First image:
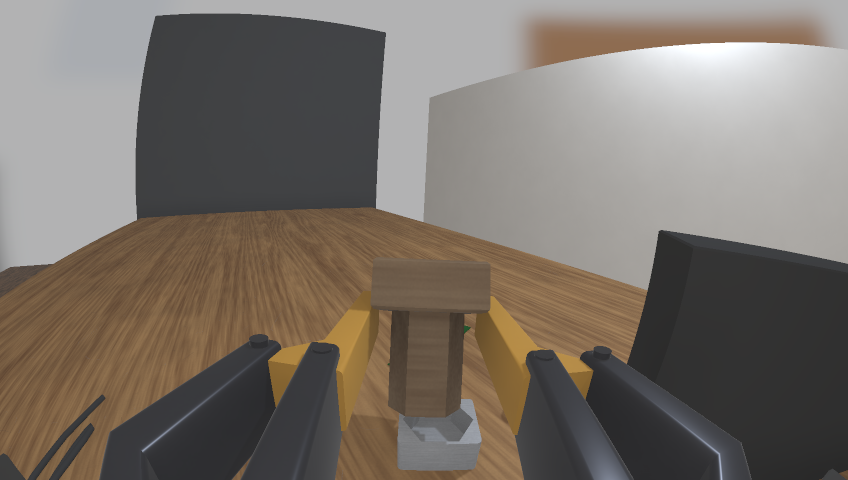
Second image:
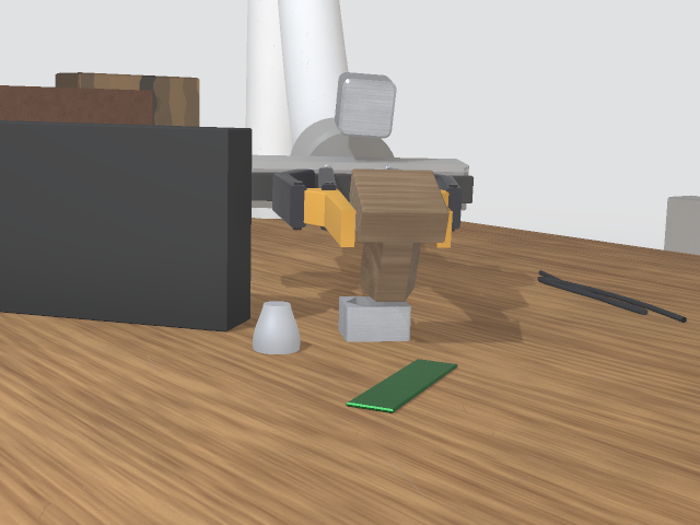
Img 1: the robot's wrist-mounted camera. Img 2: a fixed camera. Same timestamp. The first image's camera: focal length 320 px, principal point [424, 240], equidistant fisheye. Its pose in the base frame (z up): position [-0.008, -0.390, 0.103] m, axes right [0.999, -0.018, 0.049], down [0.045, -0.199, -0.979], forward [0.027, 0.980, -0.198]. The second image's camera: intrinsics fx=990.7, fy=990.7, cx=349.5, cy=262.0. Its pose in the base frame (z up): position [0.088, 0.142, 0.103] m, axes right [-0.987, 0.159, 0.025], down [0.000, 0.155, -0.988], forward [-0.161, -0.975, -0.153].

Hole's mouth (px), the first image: [438, 419]
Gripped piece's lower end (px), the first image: [424, 407]
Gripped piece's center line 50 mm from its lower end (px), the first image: [429, 273]
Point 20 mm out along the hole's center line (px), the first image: [442, 379]
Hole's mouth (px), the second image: [374, 301]
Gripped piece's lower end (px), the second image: [386, 287]
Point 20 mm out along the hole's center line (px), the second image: [375, 258]
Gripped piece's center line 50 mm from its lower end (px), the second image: [399, 193]
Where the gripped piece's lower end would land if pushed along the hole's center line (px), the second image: [386, 301]
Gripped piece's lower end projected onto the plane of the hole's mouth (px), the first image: [423, 420]
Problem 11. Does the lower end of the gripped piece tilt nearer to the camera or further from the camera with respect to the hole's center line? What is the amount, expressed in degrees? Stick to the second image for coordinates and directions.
Further, 25°
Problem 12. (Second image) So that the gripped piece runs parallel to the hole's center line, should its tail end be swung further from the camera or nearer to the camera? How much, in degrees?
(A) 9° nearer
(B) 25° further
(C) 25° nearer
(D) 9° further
B
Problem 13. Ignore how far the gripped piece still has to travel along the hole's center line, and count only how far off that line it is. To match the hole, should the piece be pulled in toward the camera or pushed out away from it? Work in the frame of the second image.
Pulled in
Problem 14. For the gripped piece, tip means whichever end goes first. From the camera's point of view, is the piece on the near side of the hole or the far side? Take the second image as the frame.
The far side.
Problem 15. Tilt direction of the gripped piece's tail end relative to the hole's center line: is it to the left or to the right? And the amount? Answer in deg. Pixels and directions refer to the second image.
Right, 5°
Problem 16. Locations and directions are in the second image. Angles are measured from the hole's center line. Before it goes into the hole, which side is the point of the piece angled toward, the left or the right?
It's angled toward the left.
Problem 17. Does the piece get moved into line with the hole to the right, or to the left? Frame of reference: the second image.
left
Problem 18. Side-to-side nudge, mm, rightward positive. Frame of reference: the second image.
-5.4 mm
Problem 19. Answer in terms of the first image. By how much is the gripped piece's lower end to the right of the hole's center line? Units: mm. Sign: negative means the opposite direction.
-5.5
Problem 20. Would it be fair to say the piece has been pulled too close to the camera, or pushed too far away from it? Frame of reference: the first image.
pulled
